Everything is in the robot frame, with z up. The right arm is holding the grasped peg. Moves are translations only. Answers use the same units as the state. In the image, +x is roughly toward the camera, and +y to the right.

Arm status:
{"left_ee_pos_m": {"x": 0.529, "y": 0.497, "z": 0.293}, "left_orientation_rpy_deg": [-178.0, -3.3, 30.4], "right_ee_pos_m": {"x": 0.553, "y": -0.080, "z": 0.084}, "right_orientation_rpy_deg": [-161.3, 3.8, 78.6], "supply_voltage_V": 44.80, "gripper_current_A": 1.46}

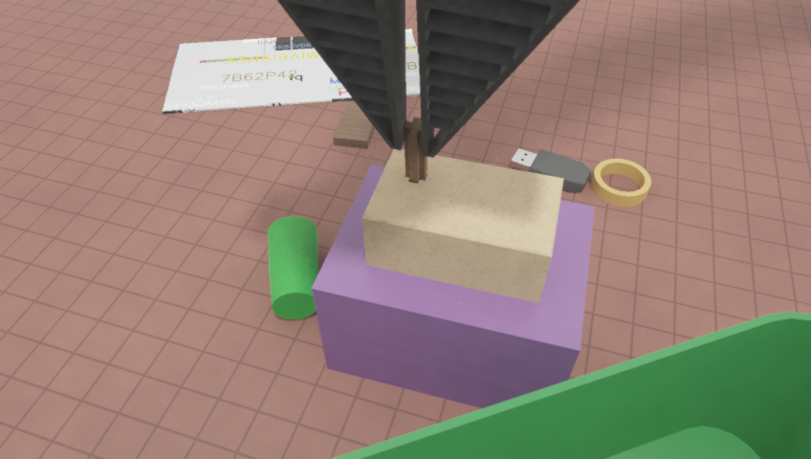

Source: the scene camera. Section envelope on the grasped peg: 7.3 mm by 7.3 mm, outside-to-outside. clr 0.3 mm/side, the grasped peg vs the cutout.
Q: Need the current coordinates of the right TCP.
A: {"x": 0.553, "y": -0.080, "z": 0.084}

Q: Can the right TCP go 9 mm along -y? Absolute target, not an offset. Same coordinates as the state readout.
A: {"x": 0.553, "y": -0.089, "z": 0.084}

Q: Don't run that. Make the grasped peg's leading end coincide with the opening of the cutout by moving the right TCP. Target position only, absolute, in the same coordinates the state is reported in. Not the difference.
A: {"x": 0.553, "y": -0.080, "z": 0.083}
